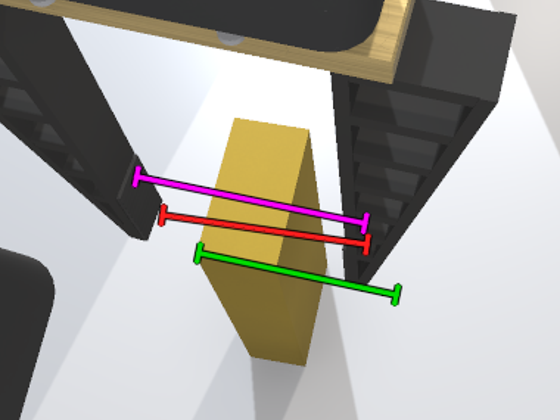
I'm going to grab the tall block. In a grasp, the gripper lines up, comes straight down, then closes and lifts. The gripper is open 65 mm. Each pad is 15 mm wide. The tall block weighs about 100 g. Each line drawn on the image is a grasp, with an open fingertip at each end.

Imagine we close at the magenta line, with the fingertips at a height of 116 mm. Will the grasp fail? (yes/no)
yes
